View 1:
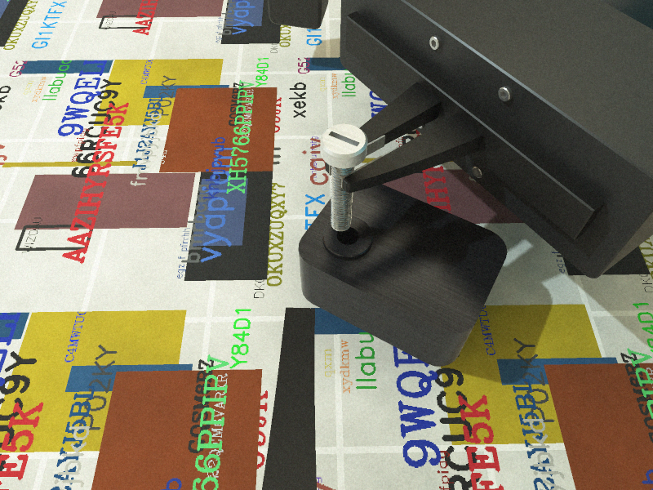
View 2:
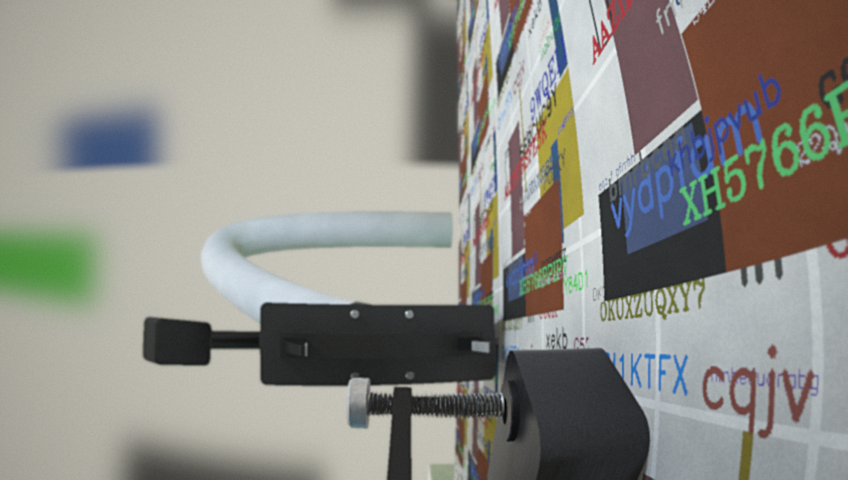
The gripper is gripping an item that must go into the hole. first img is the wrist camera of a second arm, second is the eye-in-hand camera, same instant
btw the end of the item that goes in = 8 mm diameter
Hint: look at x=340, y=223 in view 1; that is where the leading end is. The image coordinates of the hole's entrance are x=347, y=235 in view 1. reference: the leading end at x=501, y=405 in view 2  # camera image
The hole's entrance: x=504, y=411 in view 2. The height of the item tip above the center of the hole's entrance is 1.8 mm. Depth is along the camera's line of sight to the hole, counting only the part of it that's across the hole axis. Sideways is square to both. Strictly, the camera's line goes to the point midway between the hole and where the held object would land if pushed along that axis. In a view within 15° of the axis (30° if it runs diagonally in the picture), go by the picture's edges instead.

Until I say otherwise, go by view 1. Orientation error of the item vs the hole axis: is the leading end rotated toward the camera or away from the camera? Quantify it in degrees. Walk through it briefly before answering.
If it were straight, the item would be seen about 37° from end-on
It's seen about 37° from end-on
Its back end leans 37 - 37 = 0°
Answer: 0°

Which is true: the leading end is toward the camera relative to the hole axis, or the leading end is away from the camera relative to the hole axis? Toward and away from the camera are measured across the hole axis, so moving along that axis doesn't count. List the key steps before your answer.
View 1: leading end at x=340, y=223, hole at x=347, y=235
View 2: leading end at x=501, y=405, hole at x=504, y=411
Let g be the gap along the axis, d the offset away from view 1's camera, and s the offset to the right in view 1
s ≈ -2.9 mm
In view 1 it looks 4.4 mm out along the axis: 0.58 g + 0.81 d + 0.01 s = 4.4
In view 2 it looks 0.8 mm out along the axis: 0.98 g - 0.2 d + 0.05 s = 0.8
Solving: g = 1.8 mm, d = 4.2 mm
Answer: away
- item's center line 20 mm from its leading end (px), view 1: x=342, y=190
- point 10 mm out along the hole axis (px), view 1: x=348, y=220
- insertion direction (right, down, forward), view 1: [0.00, 0.56, 0.83]
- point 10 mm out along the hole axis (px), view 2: x=472, y=411
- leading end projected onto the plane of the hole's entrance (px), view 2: x=507, y=405
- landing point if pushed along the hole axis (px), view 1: x=340, y=226

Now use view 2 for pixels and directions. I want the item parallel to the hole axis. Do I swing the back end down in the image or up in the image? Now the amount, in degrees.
0°

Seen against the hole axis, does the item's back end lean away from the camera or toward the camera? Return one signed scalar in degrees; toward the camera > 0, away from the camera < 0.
0

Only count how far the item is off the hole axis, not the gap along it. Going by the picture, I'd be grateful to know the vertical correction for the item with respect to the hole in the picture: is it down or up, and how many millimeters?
Down, 1.9 mm

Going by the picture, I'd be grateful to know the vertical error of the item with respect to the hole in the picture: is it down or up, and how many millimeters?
Up, 1.9 mm
